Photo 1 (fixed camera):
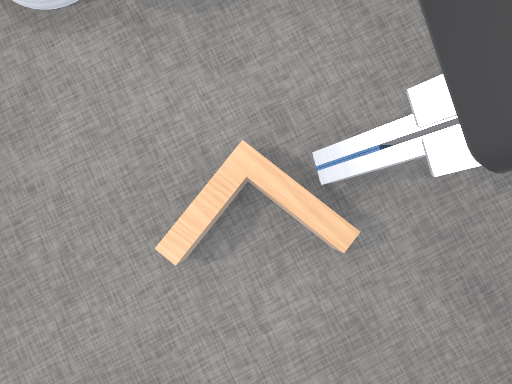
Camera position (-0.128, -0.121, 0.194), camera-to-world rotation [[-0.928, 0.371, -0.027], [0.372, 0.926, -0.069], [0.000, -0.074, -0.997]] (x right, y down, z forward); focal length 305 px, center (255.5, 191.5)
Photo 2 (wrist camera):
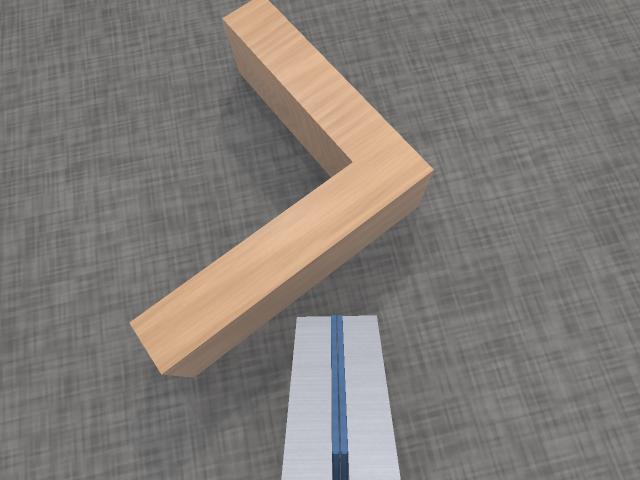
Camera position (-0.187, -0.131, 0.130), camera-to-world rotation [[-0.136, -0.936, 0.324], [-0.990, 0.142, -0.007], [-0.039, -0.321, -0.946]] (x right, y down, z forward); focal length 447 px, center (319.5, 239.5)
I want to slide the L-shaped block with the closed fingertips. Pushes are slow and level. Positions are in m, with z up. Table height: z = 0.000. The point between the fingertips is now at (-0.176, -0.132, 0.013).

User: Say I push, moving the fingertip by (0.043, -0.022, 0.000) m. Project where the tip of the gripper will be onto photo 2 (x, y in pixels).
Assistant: (390, 185)

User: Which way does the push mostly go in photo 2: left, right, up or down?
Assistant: up

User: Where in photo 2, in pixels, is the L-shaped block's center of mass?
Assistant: (299, 183)

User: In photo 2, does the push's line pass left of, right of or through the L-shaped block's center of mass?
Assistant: Right of it

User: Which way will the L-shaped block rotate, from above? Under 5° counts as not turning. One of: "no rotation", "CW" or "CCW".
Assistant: CCW
